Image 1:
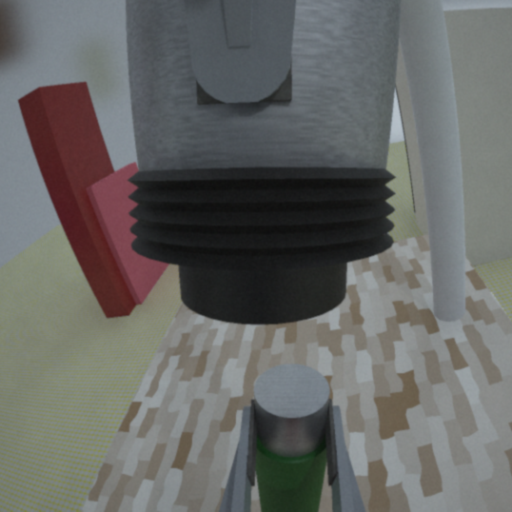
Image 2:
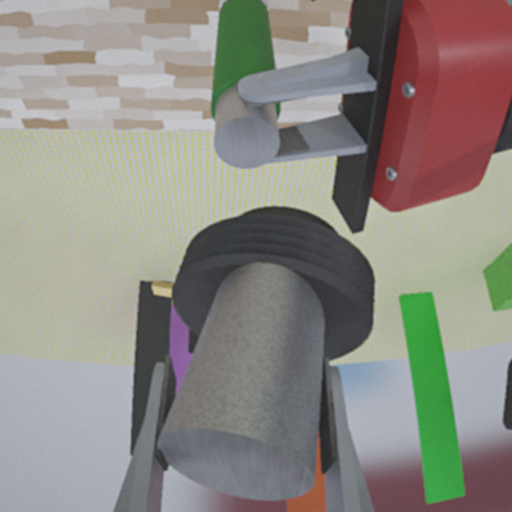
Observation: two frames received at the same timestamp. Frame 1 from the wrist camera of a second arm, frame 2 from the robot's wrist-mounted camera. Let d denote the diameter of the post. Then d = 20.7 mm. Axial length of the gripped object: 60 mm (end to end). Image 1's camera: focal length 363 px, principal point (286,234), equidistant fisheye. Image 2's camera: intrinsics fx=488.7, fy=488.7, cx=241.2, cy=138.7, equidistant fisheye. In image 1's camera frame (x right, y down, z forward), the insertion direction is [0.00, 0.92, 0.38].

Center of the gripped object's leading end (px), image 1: (263,291)
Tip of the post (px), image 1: (291,388)
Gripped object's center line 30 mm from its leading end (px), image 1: (261,133)
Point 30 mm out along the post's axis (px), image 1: (292,297)
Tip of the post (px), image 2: (246,143)
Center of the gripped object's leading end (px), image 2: (284,247)
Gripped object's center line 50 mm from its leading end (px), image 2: (247,427)
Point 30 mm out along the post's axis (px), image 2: (248,213)
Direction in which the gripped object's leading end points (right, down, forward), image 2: [0.20, -0.60, 0.77]
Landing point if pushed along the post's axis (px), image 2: (276,157)
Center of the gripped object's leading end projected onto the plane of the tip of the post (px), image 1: (268,414)
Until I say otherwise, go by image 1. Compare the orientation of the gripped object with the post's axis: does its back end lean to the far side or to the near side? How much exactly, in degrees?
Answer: Far side, 12°
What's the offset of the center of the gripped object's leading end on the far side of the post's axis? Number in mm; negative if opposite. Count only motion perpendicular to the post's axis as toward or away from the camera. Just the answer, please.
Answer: -9.2
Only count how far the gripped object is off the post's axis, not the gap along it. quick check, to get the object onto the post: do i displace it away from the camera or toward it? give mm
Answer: away from the camera, 9.2 mm
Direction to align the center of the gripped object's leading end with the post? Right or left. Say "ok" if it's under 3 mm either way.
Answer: Right
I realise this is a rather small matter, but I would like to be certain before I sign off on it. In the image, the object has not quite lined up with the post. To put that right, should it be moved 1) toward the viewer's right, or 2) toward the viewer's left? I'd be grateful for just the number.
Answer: 1
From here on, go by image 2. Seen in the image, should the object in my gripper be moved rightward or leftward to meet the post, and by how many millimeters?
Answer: Leftward, 9.0 mm
